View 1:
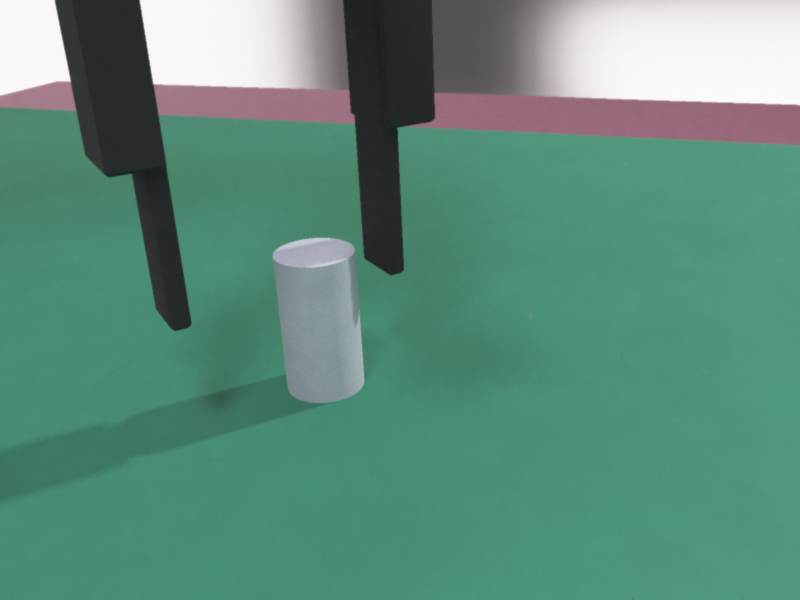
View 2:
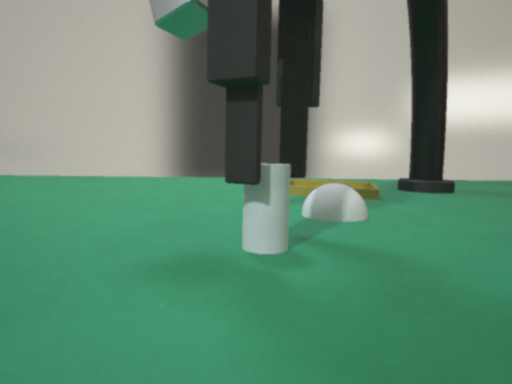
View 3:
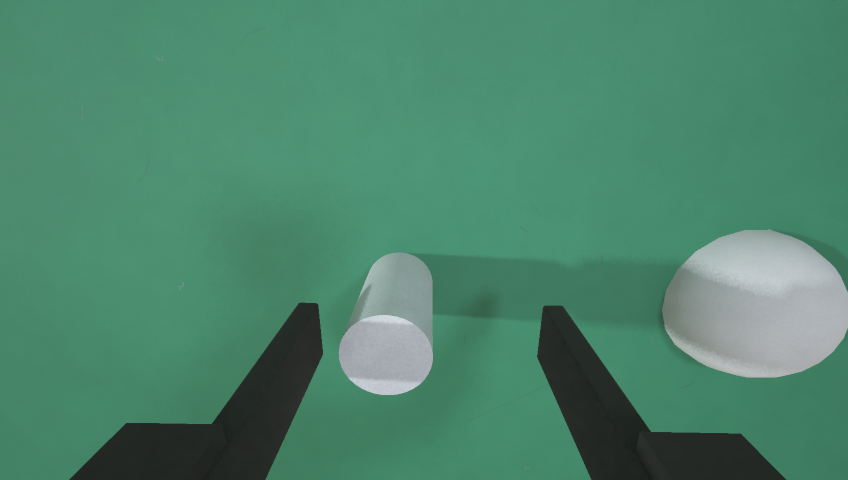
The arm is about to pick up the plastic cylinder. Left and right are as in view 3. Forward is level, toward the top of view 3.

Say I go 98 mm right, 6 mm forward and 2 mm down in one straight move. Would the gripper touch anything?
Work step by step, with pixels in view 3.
Path of the gripper's tip: [429, 329] to [752, 311]
Height above the table: 39 mm to 37 mm
After 9 mm, a finger hits the plastic cylinder at [347, 335].
Answer: Yes
